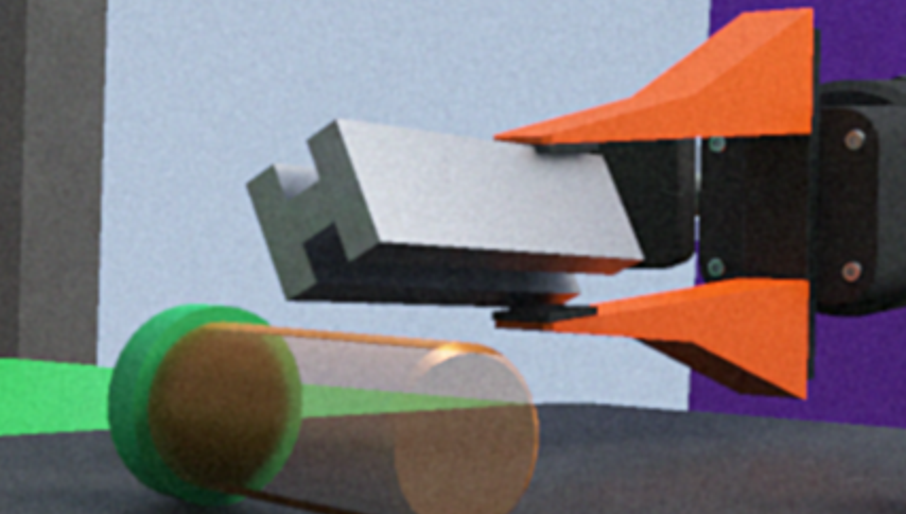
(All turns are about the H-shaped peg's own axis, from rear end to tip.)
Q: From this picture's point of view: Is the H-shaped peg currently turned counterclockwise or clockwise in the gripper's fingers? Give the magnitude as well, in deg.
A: counterclockwise, 28°
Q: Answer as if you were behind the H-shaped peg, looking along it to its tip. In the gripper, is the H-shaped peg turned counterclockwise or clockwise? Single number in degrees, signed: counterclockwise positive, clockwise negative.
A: -28
